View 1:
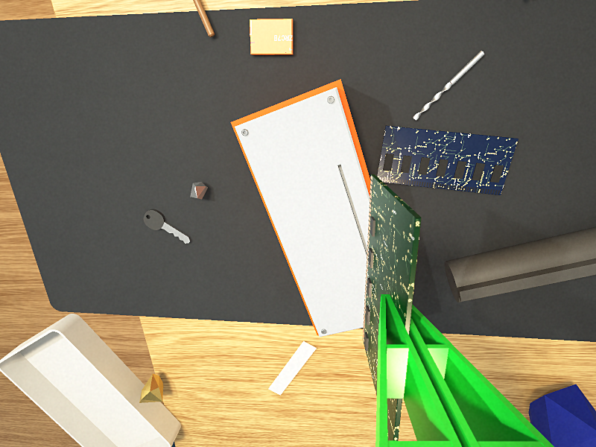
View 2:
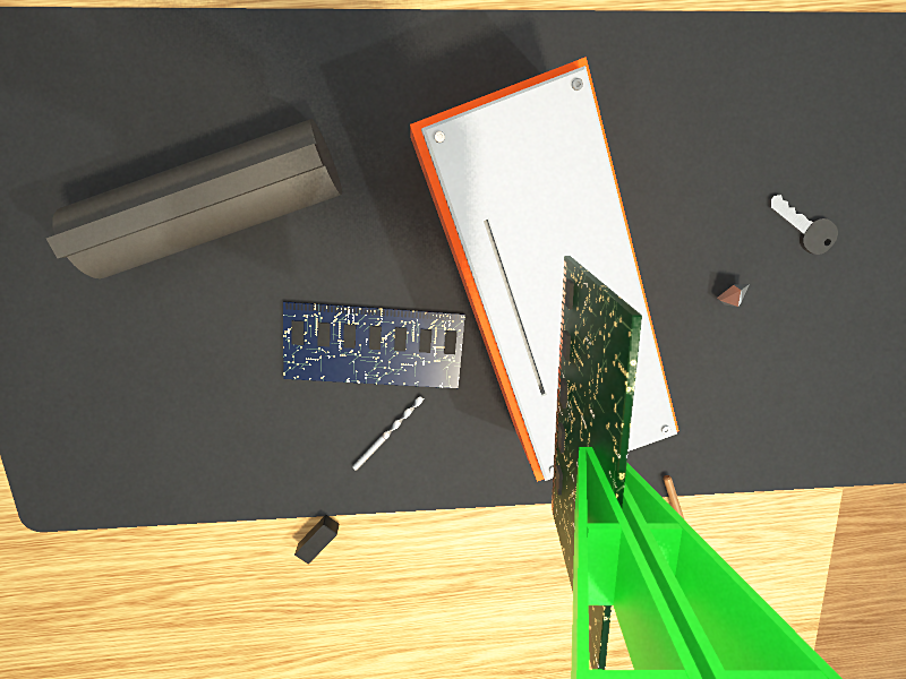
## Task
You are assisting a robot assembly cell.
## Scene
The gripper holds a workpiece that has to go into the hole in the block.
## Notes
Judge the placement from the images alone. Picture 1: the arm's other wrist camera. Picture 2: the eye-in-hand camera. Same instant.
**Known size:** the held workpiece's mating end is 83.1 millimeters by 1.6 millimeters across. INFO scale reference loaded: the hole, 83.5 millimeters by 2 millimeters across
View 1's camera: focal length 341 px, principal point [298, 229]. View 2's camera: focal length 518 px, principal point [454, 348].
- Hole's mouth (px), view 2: [516, 312]
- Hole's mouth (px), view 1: [357, 223]
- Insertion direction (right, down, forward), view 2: [-0.07, -0.29, 0.95]
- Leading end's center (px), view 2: [559, 392]
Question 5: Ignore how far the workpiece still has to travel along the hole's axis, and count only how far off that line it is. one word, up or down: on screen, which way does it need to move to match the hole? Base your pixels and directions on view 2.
up
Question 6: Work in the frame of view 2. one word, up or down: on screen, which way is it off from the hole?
down
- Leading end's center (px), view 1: [367, 263]
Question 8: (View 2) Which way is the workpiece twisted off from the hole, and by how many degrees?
Clockwise, 18.7°
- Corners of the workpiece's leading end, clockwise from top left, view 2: [563, 262], [569, 262], [556, 503], [551, 503]
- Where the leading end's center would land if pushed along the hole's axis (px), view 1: [359, 212]
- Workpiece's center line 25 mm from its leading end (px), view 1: [378, 290]
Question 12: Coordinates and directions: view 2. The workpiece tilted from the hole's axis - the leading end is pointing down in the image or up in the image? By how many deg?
Up, 2.2 deg
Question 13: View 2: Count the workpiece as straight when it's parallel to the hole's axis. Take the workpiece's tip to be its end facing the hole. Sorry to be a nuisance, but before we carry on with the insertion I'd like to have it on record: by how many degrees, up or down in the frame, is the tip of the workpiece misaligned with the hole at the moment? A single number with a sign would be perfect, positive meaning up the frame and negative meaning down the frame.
+2.2°
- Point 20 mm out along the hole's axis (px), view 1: [359, 234]
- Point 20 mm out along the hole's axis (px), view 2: [525, 323]
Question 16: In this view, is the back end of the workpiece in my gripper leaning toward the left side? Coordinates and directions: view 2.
Yes
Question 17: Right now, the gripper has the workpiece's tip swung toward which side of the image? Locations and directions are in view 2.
Right
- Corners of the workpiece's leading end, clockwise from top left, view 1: [370, 178], [374, 178], [365, 335], [362, 335]
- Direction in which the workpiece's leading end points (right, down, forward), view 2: [0.02, -0.33, 0.94]
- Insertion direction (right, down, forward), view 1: [0.11, -0.36, 0.92]
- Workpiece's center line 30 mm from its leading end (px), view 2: [580, 441]
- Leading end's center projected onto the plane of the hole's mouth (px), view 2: [514, 329]
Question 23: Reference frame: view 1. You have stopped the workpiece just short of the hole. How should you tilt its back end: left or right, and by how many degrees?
Left, 5.7°
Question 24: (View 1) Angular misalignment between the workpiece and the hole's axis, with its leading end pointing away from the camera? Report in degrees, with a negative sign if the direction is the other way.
1.1
